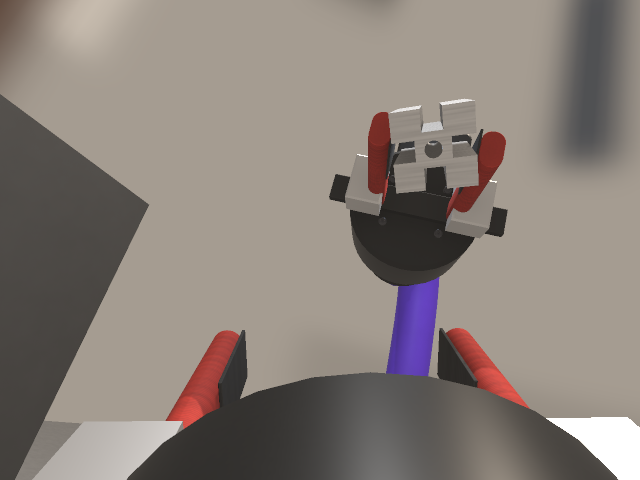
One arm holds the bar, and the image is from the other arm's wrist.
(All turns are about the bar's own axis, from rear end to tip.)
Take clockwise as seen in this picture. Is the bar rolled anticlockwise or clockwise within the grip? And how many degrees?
Anticlockwise, 18°
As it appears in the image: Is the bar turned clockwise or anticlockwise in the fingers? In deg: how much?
Anticlockwise, 18°
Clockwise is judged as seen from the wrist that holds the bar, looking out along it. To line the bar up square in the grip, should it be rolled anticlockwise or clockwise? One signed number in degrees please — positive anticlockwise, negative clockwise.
18
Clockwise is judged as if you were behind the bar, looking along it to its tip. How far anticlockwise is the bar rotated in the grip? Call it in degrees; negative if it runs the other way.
-18
